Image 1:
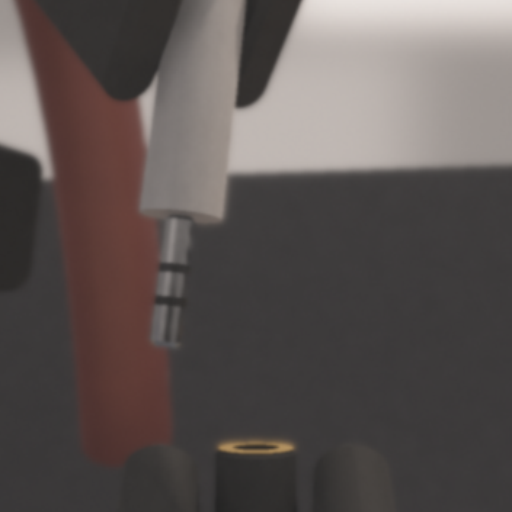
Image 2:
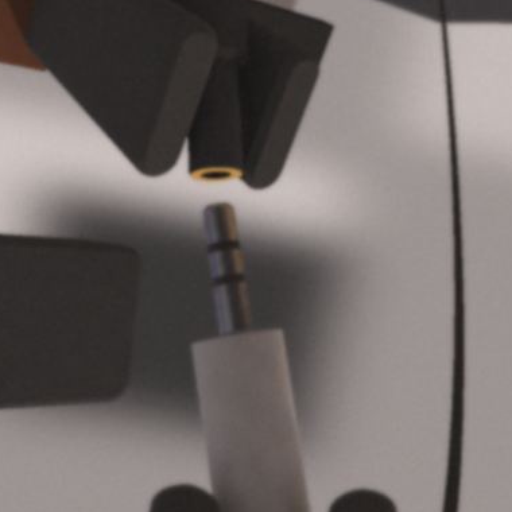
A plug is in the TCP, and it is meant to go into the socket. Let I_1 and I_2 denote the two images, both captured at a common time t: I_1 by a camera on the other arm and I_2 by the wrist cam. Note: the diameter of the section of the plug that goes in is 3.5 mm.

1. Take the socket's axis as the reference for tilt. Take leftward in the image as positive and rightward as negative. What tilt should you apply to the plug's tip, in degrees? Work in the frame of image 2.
-6°
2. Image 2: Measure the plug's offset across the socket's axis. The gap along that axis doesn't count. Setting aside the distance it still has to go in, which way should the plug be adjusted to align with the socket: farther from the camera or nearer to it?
Farther
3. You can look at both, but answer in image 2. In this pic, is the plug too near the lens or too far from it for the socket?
Too near
